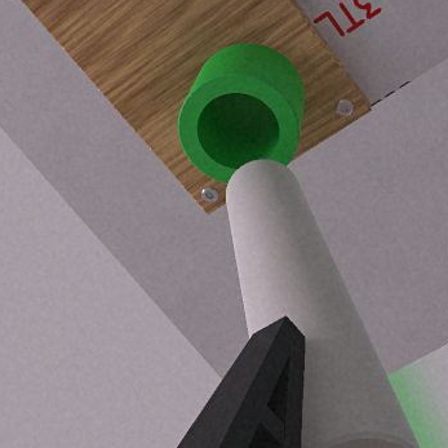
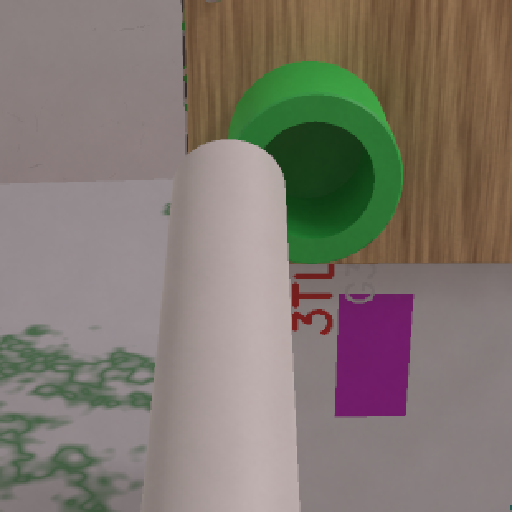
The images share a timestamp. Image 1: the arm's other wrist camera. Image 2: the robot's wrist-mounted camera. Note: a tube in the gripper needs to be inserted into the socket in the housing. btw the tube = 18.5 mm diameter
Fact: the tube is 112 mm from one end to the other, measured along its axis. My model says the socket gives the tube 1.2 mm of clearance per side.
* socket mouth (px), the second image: [313, 181]
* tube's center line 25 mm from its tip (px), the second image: [226, 281]
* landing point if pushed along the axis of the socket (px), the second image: [230, 172]
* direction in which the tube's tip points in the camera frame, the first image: [-0.18, -0.30, 0.94]

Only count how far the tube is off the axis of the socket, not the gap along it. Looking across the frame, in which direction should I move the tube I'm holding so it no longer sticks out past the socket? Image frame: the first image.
To the left.

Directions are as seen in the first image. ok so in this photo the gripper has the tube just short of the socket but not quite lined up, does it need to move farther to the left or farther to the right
farther to the left
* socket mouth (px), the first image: [238, 131]
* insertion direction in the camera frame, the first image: [0.03, -0.44, 0.90]
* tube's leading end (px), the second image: [228, 189]
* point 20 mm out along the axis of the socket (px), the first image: [227, 166]
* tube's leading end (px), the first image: [263, 195]

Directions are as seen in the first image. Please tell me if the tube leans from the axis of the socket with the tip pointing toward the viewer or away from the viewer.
away

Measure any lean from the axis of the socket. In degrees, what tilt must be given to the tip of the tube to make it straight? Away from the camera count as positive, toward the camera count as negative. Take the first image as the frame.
-11.5°
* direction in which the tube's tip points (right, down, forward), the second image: [0.02, -0.65, 0.76]

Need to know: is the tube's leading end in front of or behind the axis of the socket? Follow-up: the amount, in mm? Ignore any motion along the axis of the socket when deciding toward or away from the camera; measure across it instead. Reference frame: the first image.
10 mm behind

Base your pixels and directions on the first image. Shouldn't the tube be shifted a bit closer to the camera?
Yes
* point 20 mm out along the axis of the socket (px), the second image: [319, 220]

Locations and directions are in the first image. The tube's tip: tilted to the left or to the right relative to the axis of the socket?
left

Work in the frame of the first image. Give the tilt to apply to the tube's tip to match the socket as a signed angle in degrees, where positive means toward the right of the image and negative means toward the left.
+8.9°
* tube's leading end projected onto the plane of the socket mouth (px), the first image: [266, 177]

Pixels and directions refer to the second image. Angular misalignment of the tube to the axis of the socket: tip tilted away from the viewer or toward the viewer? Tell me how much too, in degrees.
14.5 degrees toward

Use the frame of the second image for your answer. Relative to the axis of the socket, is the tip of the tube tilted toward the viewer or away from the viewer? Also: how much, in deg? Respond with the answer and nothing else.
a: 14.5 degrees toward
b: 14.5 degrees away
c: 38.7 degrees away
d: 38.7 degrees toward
a
